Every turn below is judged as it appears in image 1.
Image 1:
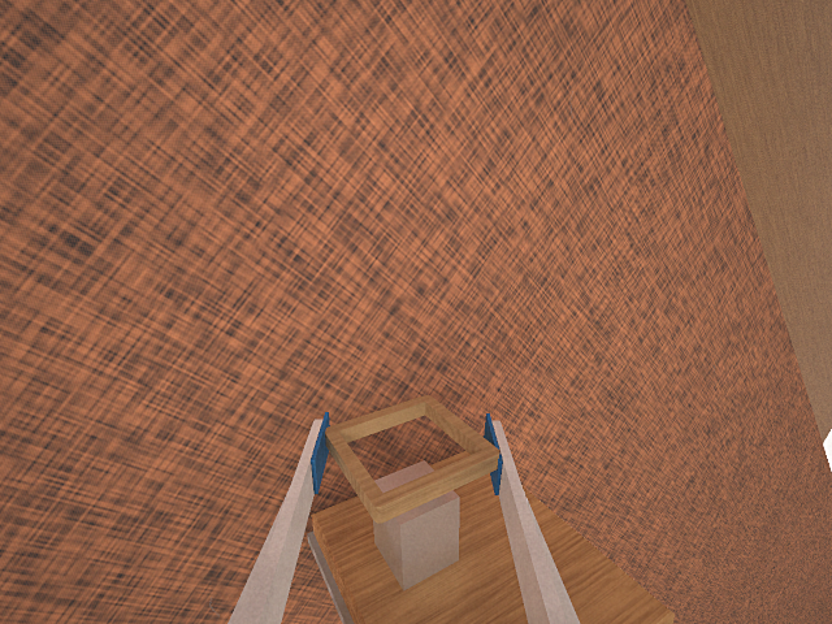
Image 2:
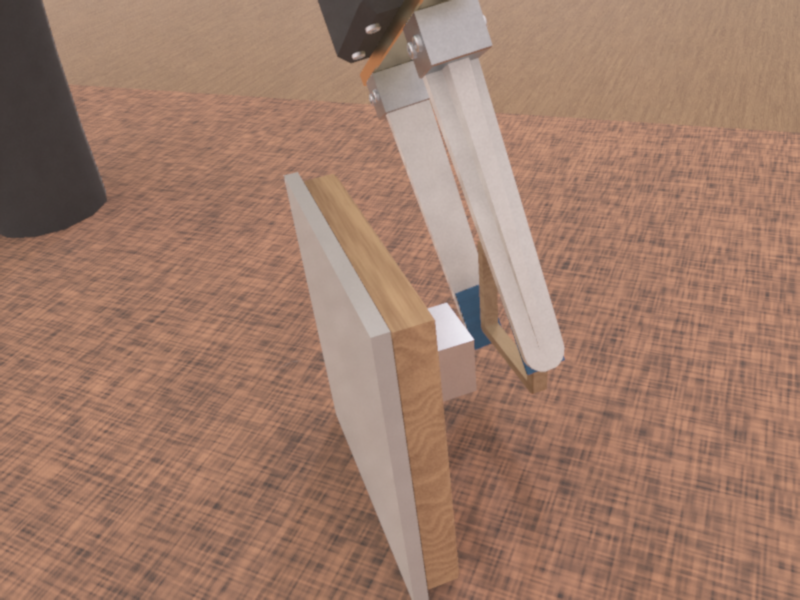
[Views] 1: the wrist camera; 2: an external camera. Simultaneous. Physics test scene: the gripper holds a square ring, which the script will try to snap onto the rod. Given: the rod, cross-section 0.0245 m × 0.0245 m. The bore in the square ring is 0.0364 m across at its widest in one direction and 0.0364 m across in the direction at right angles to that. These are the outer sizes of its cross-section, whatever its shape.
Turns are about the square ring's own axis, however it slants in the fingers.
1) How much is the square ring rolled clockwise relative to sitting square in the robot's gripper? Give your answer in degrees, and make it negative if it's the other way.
-29.6

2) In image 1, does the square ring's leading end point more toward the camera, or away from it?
Away
